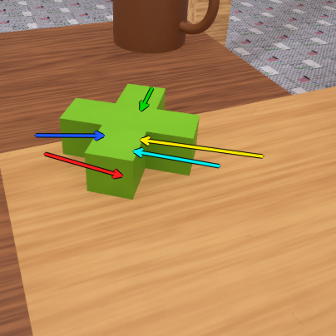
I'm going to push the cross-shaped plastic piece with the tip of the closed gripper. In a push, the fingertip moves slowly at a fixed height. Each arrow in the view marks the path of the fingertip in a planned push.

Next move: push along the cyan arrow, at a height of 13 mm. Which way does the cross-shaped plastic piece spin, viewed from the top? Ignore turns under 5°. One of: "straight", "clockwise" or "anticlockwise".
clockwise
